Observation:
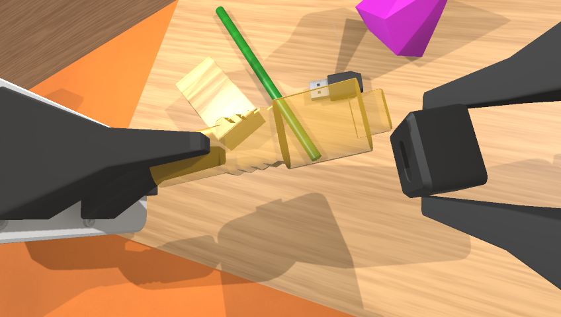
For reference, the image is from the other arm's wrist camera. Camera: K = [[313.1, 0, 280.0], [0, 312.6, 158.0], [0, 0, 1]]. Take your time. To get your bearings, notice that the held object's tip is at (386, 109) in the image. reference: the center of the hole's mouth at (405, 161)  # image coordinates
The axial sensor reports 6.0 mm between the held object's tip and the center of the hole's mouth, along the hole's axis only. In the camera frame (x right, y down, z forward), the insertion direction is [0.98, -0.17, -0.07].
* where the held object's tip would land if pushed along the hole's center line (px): (408, 105)
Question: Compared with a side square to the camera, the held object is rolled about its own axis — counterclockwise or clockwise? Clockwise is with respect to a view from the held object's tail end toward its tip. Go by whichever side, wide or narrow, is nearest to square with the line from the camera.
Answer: counterclockwise
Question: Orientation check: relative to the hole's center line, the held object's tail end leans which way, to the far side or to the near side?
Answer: far side
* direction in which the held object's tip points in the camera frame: [0.96, -0.22, -0.19]
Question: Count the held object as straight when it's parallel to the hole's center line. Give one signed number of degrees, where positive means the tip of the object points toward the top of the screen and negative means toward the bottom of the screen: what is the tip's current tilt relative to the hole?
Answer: 3
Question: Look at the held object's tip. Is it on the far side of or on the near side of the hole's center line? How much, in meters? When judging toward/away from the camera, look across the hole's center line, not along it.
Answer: 0.0113 m to the near side
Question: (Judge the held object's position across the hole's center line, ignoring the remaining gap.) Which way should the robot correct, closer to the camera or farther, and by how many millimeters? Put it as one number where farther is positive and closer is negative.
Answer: +11.3 mm
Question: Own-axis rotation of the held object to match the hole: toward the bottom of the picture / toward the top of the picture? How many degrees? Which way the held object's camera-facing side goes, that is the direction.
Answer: 1° up
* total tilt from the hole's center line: 7°
